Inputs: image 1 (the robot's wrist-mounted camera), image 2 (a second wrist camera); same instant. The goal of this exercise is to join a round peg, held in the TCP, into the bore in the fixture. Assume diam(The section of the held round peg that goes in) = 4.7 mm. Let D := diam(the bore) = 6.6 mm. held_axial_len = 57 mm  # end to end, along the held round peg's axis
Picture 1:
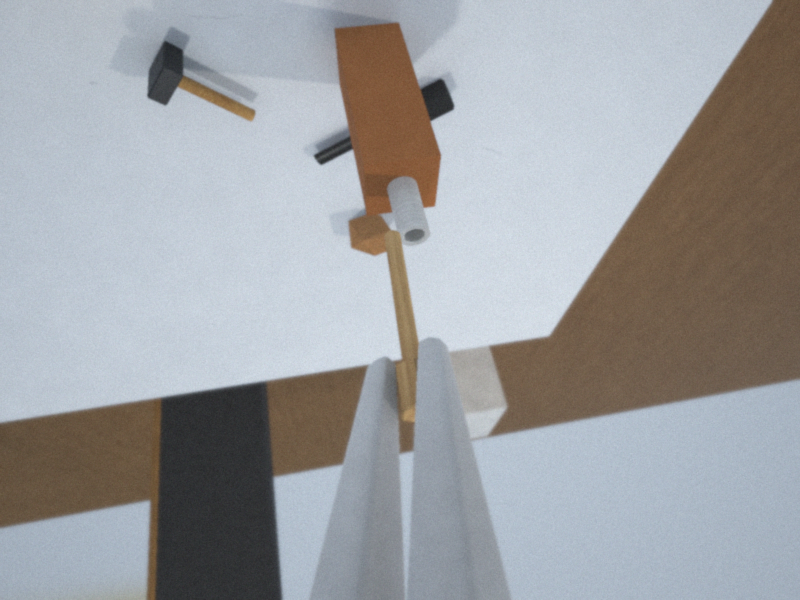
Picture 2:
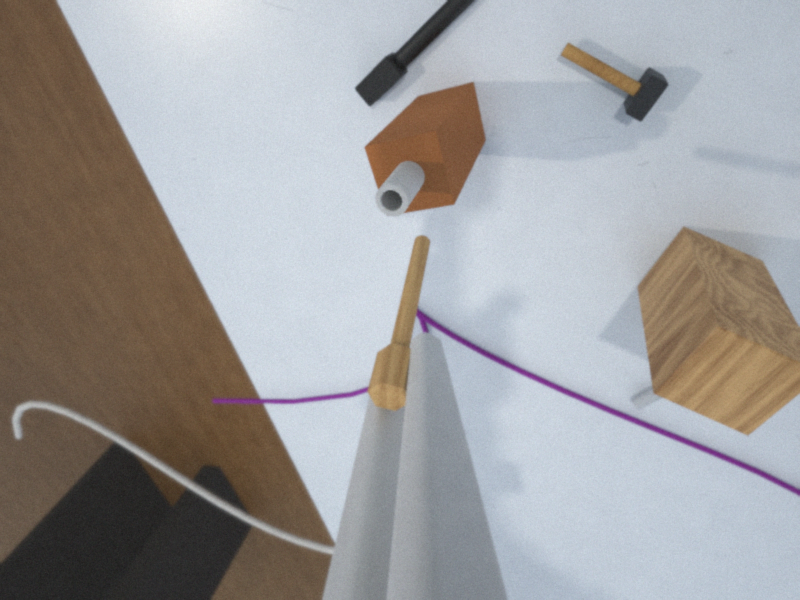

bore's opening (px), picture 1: (414, 236)
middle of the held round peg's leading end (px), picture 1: (392, 236)
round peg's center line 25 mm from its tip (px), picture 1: (402, 302)
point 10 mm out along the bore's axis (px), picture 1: (421, 261)
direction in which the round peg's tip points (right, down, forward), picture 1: [-0.12, -0.77, 0.63]
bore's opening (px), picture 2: (391, 200)
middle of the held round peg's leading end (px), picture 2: (422, 241)
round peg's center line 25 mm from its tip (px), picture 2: (410, 298)
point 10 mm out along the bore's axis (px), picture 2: (381, 214)
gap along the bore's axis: 0.72 cm
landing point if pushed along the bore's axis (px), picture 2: (428, 230)
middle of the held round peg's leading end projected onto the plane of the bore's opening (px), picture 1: (388, 216)

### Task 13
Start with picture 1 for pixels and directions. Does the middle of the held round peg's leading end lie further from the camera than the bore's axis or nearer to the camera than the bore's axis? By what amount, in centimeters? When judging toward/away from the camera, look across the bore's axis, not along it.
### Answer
1.27 cm nearer

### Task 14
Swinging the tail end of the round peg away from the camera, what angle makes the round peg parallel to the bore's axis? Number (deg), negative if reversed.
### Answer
+10

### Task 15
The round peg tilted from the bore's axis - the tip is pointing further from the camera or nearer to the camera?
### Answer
further

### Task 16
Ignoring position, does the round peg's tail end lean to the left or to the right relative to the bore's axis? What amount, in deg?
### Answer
3° left

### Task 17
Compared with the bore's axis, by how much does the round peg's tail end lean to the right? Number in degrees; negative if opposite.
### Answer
-3

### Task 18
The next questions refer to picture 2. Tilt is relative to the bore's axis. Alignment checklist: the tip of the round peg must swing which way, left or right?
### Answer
right

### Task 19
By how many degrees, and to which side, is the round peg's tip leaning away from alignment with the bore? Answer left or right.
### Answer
7 degrees, left
